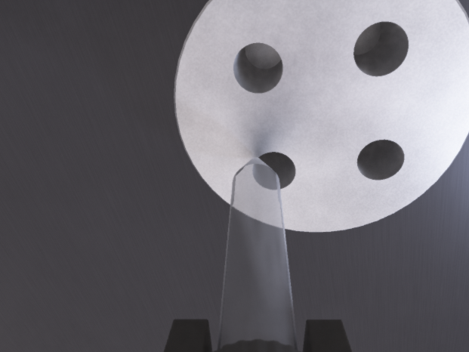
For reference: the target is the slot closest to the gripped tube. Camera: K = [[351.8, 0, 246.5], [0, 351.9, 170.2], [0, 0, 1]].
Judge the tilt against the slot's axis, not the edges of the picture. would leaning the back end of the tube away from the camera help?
no
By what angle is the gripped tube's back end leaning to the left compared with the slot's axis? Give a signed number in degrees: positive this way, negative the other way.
-5
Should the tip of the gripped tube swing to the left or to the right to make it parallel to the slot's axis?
right
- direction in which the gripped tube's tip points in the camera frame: [0.02, -0.54, 0.84]
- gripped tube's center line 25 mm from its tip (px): [256, 195]
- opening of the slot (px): [273, 171]
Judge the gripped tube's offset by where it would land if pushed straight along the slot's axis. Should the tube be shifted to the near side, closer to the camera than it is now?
No
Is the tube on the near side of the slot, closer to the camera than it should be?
Yes
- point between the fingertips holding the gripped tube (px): [257, 337]
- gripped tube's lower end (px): [255, 161]
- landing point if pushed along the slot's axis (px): [256, 158]
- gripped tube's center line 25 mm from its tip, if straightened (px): [250, 191]
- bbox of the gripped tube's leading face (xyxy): [250, 157, 261, 166]
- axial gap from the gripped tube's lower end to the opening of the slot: 3.8 mm
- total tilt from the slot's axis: 6°
